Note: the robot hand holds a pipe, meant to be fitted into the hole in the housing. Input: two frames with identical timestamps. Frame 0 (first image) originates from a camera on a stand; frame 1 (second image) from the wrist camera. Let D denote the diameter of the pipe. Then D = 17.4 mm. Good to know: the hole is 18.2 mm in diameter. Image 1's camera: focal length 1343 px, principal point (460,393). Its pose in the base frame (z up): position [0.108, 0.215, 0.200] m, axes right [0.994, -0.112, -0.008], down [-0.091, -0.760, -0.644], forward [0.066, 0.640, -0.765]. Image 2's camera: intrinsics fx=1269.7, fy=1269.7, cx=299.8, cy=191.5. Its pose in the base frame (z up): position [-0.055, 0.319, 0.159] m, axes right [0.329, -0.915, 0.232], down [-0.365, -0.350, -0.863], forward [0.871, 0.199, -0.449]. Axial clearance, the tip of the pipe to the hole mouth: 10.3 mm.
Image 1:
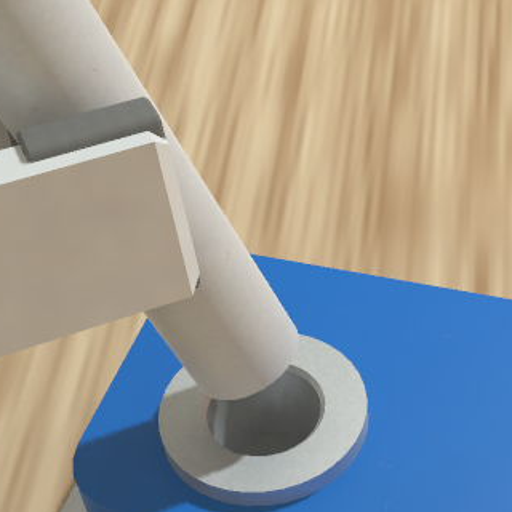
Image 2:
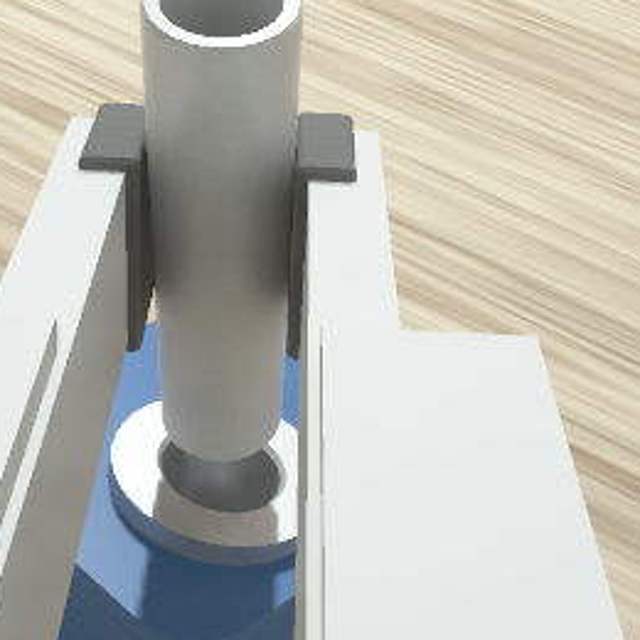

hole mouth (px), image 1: (263,407)
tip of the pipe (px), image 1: (247,356)
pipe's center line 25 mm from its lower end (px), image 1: (167,240)
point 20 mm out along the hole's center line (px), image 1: (246,321)
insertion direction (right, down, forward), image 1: [0.01, 0.64, 0.77]
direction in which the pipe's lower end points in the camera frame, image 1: [0.34, 0.64, 0.69]
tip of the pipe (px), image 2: (221,410)
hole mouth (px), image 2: (222,465)
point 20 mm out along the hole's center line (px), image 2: (250,357)
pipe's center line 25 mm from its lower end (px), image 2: (221,295)
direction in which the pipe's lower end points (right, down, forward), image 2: [-0.04, 0.72, 0.69]
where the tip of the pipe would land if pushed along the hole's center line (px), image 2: (207,465)
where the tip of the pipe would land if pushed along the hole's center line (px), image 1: (255,399)
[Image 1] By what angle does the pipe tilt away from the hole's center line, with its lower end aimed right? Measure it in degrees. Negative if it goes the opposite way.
18
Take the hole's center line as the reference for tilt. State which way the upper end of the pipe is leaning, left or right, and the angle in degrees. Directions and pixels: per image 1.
Left, 18 degrees
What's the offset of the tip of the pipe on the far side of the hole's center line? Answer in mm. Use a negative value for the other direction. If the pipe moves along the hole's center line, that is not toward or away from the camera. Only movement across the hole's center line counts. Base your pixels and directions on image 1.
2.0
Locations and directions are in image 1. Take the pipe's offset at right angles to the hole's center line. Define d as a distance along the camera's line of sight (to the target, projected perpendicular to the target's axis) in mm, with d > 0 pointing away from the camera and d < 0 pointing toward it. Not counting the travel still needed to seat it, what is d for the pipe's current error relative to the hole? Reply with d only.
2.0
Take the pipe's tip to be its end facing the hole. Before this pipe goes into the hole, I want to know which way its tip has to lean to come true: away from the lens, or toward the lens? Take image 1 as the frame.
Away from the lens
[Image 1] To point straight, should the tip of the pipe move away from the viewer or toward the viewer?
away
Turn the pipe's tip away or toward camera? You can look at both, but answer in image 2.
toward
